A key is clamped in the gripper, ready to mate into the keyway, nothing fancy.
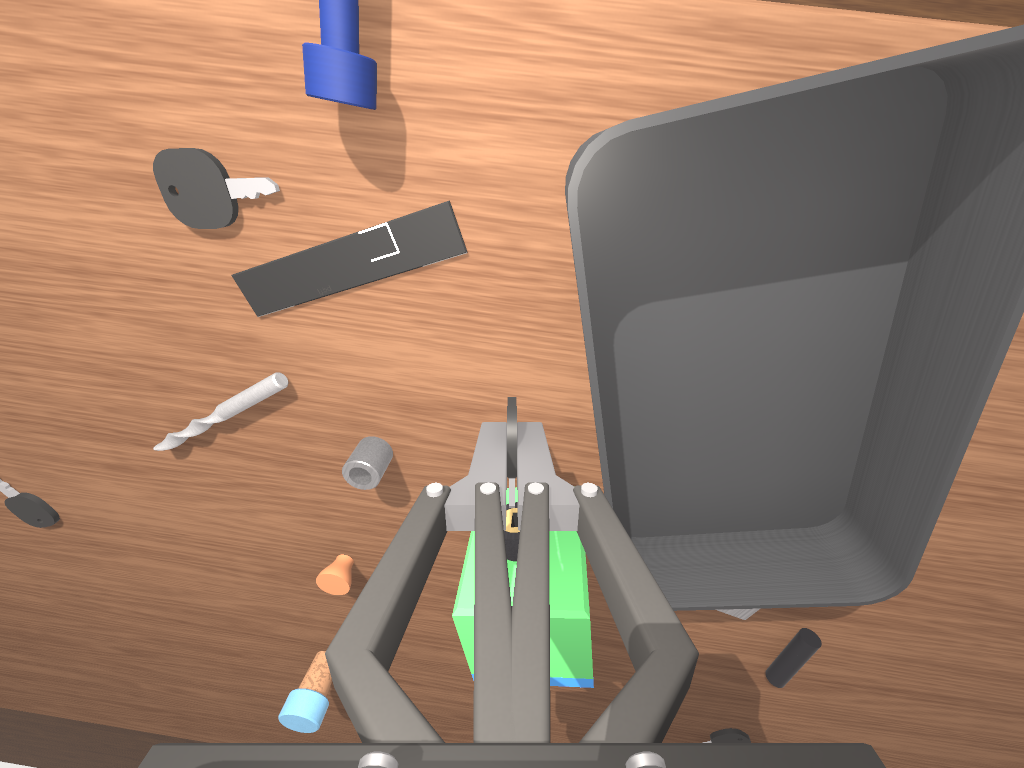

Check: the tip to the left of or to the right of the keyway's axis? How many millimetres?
0 mm
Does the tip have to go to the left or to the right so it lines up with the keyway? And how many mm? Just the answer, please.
0 mm
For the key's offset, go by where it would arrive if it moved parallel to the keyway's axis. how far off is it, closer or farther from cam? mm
farther, 1 mm
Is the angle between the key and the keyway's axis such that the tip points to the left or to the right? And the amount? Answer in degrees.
8° left
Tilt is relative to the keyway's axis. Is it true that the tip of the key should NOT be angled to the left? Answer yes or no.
yes
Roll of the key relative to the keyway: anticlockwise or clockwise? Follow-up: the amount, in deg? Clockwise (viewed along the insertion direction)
6° anticlockwise
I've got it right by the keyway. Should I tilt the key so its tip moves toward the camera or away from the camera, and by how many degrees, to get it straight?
Tip away from the camera, 5°
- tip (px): (511, 506)
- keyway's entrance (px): (515, 519)
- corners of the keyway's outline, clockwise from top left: (512, 512), (519, 512), (518, 527), (510, 527)
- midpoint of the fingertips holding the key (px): (511, 432)
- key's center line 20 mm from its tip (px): (511, 465)
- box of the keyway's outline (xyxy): [510, 512, 519, 527]
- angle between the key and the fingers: 90°
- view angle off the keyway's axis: 43°
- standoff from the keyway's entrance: 7 mm
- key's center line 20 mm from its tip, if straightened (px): (505, 468)
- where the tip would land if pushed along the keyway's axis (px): (514, 518)
